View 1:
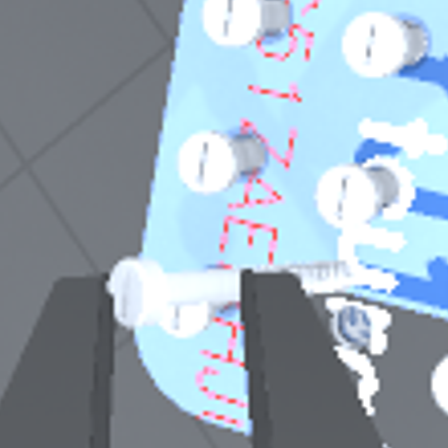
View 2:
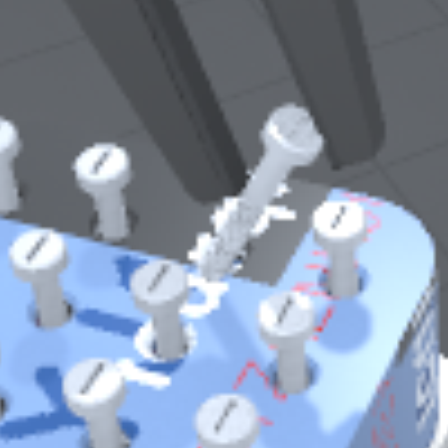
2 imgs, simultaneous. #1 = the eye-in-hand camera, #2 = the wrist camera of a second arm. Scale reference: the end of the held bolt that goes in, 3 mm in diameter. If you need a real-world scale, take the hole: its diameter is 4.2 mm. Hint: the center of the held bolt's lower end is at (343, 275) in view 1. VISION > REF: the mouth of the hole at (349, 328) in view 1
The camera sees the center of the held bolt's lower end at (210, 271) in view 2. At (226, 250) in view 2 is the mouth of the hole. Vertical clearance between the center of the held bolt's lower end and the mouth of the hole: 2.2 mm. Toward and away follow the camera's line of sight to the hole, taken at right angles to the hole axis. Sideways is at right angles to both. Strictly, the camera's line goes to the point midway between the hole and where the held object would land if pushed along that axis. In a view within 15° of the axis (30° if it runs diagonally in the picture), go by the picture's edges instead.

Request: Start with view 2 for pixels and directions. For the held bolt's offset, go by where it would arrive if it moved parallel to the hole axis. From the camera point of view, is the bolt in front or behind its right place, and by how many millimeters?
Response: In front, 5.0 mm
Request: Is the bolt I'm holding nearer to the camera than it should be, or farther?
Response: It's nearer than it should be.
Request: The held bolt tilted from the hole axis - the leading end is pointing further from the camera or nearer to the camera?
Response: Further
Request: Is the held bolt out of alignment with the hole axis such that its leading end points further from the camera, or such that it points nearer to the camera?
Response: Further
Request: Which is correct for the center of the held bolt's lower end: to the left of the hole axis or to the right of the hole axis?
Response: Left
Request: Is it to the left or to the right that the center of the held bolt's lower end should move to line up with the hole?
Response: Right
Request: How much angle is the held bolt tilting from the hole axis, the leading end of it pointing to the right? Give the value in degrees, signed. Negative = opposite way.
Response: -24
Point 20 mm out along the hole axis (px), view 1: (272, 370)
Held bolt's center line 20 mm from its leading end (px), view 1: (173, 289)
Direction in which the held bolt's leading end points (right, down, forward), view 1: [0.76, -0.01, 0.64]
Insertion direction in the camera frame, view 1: [0.39, -0.07, 0.92]
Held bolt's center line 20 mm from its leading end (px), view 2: (280, 158)
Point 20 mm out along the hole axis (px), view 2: (206, 109)
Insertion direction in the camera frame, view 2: [0.02, 0.75, 0.66]
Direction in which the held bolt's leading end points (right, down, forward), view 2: [-0.43, 0.60, 0.68]
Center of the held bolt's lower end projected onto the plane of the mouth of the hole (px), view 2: (212, 286)
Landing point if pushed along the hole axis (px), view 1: (350, 271)
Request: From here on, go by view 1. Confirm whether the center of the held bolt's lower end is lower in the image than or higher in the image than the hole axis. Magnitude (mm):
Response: Higher, 4.6 mm
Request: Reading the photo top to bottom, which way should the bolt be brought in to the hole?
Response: Toward the bottom
